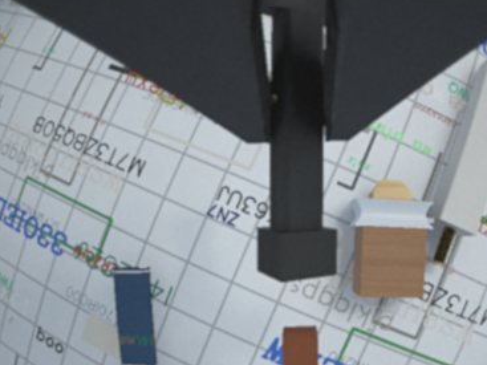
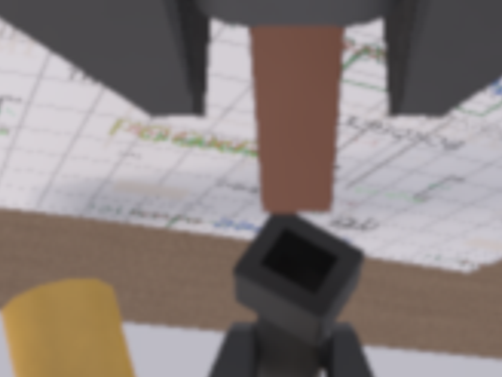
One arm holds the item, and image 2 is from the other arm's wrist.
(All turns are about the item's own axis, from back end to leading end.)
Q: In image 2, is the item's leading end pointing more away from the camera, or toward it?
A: Toward
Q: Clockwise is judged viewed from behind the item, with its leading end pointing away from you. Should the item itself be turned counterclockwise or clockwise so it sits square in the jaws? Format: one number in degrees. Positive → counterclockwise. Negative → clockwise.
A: -31
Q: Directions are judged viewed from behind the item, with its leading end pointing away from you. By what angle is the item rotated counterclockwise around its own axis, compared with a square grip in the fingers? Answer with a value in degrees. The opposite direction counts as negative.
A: +31
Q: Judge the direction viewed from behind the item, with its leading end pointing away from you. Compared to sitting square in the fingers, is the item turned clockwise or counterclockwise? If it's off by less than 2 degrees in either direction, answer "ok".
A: Counterclockwise
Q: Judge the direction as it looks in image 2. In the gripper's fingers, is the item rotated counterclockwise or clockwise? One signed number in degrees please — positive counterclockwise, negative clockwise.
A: -31
